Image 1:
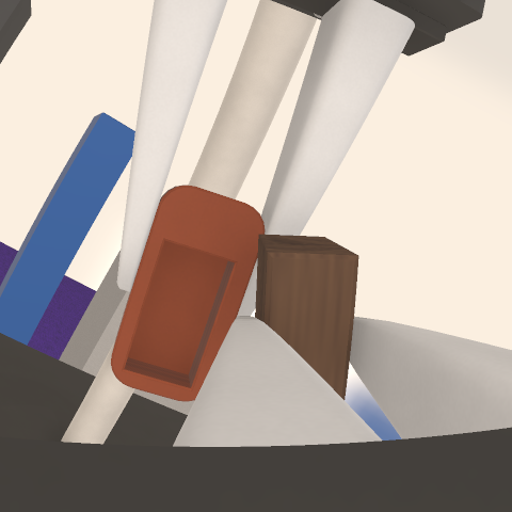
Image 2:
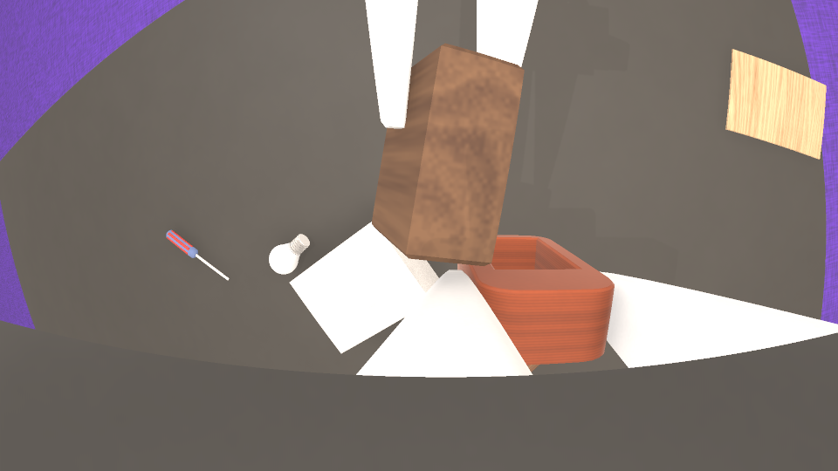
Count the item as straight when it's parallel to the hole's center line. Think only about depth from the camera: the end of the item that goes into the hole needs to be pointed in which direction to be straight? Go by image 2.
Away from the camera

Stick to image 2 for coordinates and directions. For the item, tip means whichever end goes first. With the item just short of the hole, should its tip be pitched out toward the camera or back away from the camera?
Back away from the camera

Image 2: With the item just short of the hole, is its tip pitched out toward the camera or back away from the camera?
Out toward the camera

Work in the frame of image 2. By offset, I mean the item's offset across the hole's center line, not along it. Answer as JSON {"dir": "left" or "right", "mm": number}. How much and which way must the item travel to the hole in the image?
{"dir": "right", "mm": 25.1}

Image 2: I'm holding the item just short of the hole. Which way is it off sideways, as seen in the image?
Left.

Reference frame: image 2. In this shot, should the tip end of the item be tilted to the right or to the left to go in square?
It should be tilted to the right.

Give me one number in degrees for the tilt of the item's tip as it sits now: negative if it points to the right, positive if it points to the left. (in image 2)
+8°

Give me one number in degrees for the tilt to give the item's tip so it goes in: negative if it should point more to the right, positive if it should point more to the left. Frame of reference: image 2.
-8°

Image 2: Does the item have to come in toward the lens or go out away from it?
out

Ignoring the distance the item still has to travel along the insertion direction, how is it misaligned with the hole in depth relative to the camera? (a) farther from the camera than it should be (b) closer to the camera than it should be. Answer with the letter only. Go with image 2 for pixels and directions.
b
